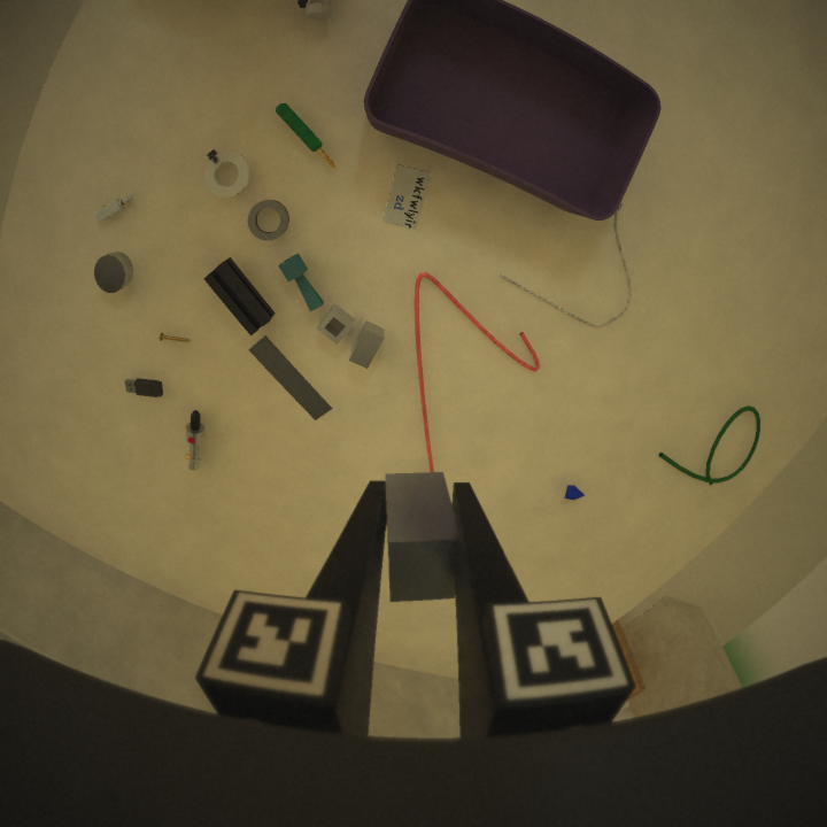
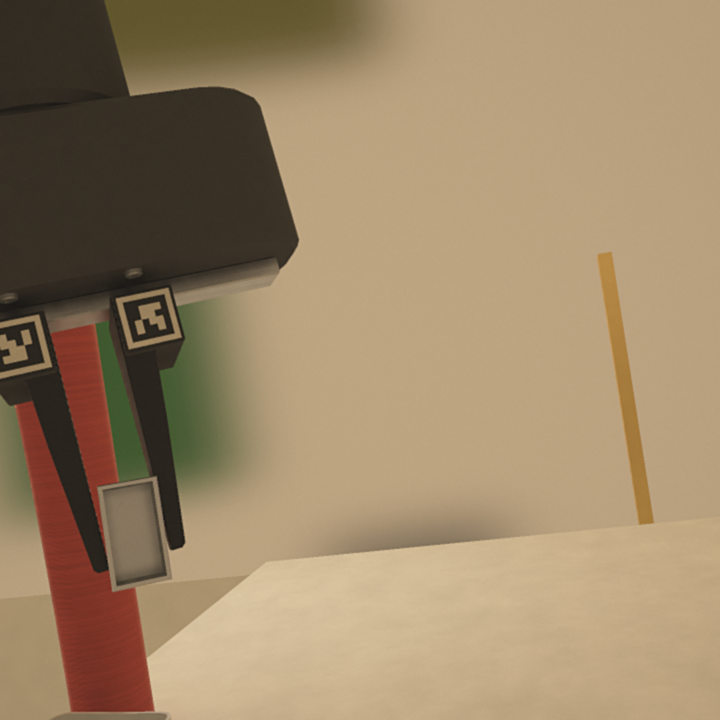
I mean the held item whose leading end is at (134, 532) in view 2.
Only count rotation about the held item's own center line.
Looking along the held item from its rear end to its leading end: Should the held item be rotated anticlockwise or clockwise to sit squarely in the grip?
Clockwise
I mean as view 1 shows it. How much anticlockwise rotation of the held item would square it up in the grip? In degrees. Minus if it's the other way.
-6
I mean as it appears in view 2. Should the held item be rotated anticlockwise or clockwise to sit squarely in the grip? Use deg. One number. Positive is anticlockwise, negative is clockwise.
6
